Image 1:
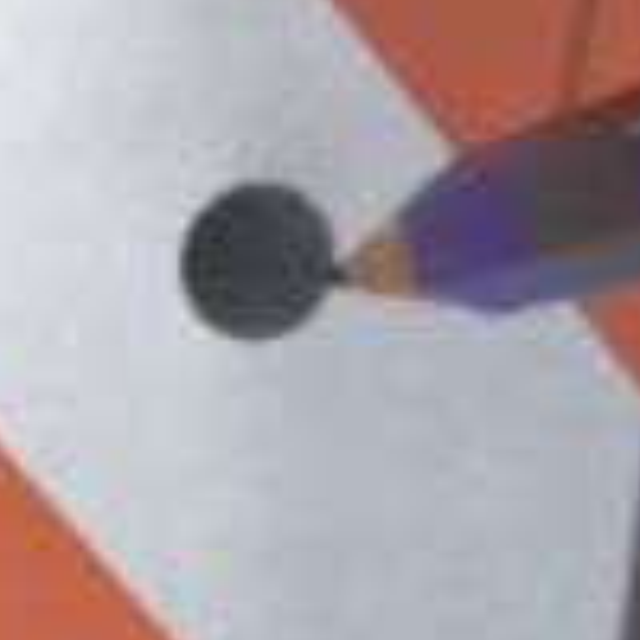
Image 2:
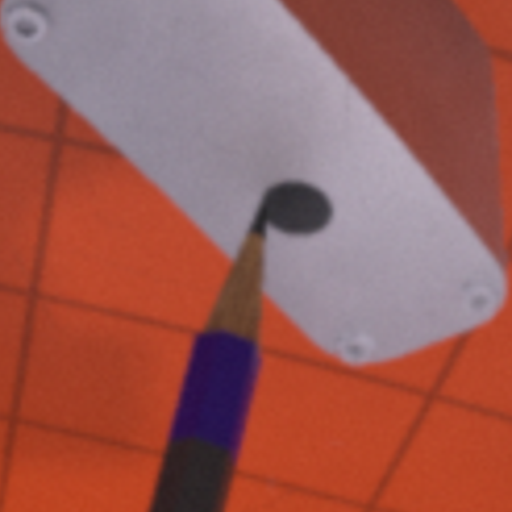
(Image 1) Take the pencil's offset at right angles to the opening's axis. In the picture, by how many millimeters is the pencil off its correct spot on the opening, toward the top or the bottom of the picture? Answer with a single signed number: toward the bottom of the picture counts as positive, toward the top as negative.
+1.2 mm

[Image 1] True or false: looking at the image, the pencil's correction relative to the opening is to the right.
False

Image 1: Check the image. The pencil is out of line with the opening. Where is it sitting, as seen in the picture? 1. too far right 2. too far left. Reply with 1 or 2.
1

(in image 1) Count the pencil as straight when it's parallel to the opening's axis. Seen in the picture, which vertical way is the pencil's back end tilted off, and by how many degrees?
Up, 15°

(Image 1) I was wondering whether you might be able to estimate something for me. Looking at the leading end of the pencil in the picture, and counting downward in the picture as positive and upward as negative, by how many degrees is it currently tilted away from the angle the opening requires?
+15°

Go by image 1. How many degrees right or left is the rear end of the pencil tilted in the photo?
6° right.

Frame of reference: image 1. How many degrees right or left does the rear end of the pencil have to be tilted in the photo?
6° left.

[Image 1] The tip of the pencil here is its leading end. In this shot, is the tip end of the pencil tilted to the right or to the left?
It's tilted to the left.
